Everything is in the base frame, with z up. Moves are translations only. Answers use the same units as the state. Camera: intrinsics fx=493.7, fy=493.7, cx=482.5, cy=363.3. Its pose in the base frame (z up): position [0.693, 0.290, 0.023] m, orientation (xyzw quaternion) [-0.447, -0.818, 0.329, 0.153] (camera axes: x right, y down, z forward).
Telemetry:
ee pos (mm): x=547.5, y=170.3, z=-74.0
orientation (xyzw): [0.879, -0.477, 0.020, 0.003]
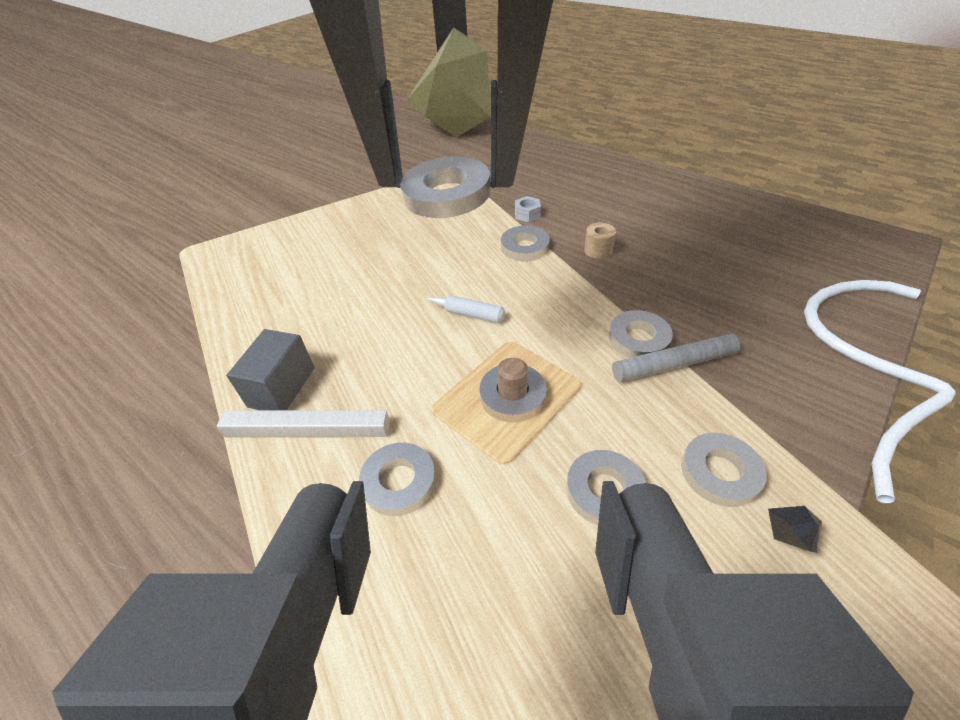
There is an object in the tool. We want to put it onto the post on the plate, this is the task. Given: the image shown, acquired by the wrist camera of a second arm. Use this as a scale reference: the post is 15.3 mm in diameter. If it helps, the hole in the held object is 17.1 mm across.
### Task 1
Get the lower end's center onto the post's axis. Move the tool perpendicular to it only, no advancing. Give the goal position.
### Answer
x=548.6, y=201.8, z=-74.0

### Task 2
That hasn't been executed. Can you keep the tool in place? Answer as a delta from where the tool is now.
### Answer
x=0.0, y=0.0, z=0.0
